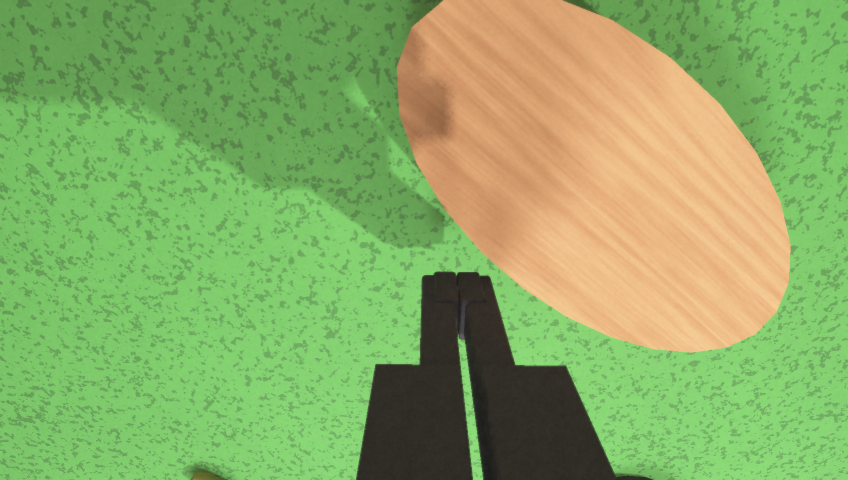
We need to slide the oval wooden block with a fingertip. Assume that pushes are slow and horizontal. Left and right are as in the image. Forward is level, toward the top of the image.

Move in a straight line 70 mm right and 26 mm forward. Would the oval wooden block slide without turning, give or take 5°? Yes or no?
No

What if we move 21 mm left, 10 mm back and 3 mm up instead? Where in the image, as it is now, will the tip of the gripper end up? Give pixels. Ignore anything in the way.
(401, 316)

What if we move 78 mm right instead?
(660, 291)
